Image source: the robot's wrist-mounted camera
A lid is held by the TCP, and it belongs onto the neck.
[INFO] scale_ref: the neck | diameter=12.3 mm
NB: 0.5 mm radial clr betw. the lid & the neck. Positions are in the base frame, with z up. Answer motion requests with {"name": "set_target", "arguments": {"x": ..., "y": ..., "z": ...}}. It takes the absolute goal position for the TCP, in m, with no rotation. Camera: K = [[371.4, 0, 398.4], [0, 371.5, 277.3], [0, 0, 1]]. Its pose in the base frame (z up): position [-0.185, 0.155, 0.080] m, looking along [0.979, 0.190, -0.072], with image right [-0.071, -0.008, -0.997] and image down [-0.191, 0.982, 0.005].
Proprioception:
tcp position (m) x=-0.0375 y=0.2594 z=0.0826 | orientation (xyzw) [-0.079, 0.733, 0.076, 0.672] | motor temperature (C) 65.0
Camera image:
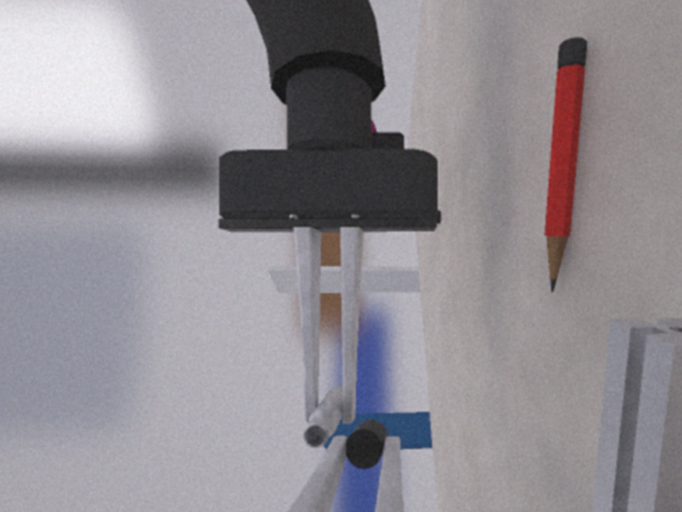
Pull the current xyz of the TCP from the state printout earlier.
x=-0.0375 y=0.2594 z=0.0826
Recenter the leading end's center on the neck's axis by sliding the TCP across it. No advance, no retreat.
{"name": "set_target", "arguments": {"x": -0.0357, "y": 0.2628, "z": 0.1107}}
